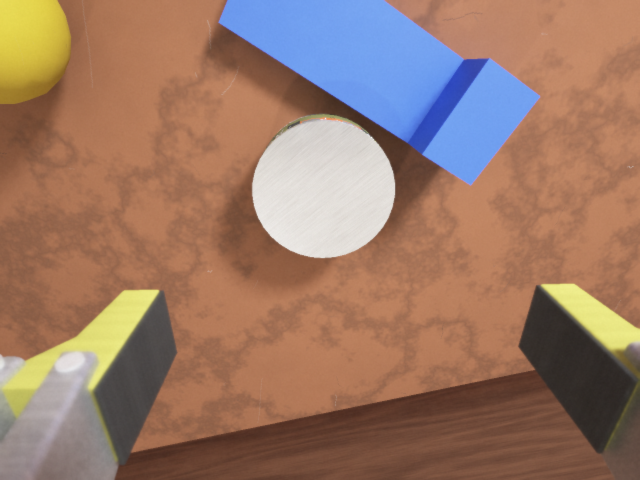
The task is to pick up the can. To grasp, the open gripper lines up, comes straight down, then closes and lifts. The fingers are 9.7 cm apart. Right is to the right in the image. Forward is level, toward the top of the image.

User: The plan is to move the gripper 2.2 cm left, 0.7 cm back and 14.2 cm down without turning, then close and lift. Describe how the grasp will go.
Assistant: A finger hits the can on the way in.
